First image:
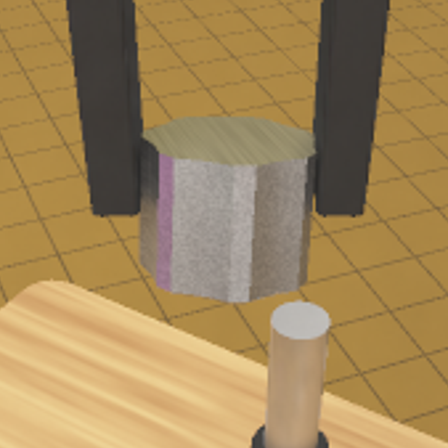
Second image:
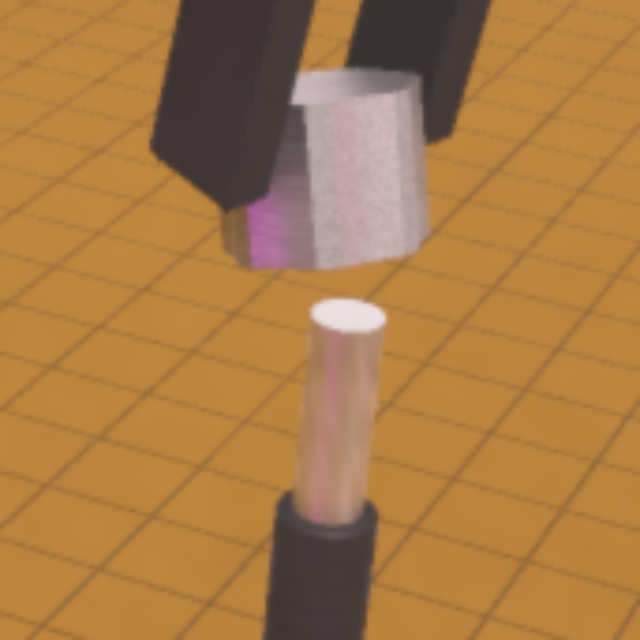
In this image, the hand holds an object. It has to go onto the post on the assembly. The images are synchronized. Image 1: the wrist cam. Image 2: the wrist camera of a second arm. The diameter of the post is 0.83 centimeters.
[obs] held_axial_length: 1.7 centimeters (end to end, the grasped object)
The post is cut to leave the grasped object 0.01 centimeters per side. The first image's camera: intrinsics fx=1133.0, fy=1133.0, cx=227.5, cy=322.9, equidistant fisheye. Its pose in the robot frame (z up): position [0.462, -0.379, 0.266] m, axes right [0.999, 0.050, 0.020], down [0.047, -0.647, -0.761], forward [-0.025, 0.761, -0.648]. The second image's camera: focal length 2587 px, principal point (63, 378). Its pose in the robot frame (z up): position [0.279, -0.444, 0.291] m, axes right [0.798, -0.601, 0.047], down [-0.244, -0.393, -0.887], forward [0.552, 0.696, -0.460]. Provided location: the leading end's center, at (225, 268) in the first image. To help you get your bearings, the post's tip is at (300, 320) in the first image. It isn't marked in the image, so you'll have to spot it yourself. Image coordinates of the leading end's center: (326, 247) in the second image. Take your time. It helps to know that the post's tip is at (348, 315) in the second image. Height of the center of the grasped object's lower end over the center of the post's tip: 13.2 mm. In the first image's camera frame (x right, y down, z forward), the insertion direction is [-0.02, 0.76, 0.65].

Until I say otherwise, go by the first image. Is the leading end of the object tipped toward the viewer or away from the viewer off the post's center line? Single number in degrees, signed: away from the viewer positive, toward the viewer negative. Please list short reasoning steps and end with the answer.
If it were straight, the object would be seen about 52° from end-on
It's seen about 67° from end-on
Its back end leans 67 - 52 = 15° away from the viewer, so its leading end points toward the viewer
Answer: -15

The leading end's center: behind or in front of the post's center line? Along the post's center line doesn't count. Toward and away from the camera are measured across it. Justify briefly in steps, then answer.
The first image: leading end at (225, 268), post at (300, 320)
The second image: leading end at (326, 247), post at (348, 315)
Let g be the gap along the axis, d the offset away from the first image's camera, and s the offset to the right in the first image
s ≈ -10.5 mm
In the first image it looks 5.9 mm out along the axis: 0.77 g + 0.64 d + 0.03 s = 5.9
In the second image it looks -3.1 mm across the axis (right is positive): -0.71 d + 0.71 s = -3.1
Solving: g = 13.2 mm, d = -6.1 mm
Answer: In front
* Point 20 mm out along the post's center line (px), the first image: (309, 202)
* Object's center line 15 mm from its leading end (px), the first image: (230, 156)
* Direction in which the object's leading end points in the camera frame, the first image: [-0.04, 0.90, 0.43]
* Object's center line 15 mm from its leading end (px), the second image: (316, 108)
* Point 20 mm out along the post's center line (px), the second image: (366, 151)
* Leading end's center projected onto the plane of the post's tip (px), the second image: (315, 358)
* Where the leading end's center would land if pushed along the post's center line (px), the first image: (223, 345)
